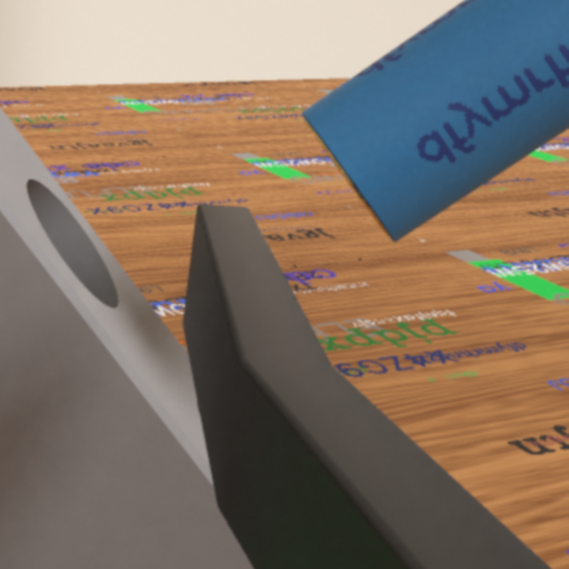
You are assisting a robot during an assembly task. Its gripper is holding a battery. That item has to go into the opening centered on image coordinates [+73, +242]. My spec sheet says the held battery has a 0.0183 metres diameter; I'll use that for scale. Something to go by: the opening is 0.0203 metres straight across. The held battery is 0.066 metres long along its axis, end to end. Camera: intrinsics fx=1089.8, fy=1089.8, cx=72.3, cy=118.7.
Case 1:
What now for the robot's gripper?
Shift the battery 12 mm toward the top of the picture and 11 mm away from the viewer. Then guide it straight in.
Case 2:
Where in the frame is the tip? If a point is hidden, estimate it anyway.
[345, 178]
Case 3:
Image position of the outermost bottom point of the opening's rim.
[116, 307]
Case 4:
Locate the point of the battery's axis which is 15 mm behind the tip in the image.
[456, 103]
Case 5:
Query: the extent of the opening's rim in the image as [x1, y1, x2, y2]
[26, 179, 118, 308]
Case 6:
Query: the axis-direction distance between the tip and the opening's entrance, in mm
33 mm
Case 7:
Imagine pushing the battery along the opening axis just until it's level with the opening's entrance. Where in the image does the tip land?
[112, 335]
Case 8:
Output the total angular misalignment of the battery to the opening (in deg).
0.1°
